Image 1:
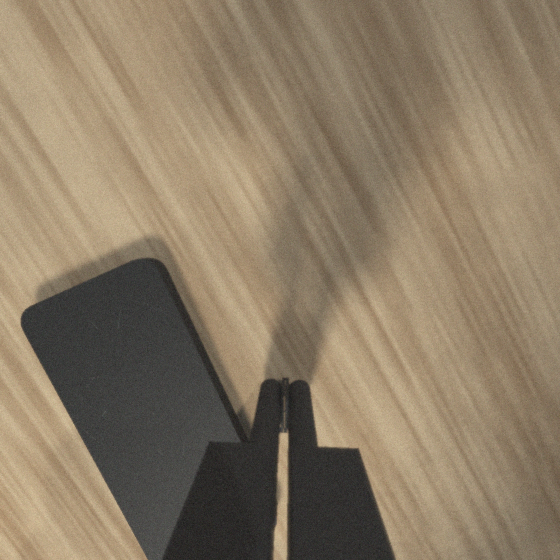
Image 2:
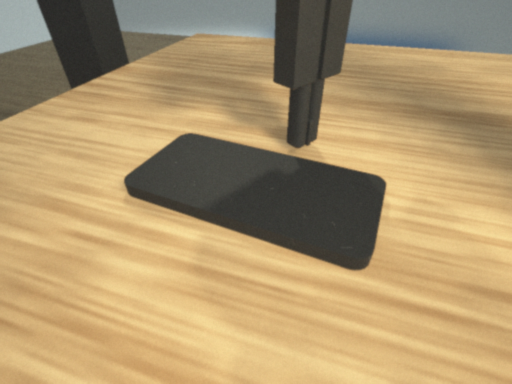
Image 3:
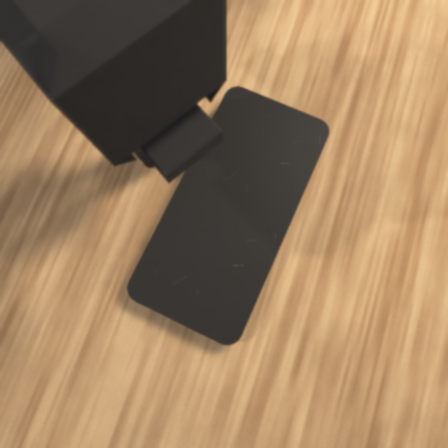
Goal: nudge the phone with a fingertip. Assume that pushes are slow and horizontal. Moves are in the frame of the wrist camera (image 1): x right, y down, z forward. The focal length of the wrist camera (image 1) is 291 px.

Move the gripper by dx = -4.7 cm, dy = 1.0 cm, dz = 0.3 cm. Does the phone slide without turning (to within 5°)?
Yes

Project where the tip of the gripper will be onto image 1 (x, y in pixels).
(185, 410)
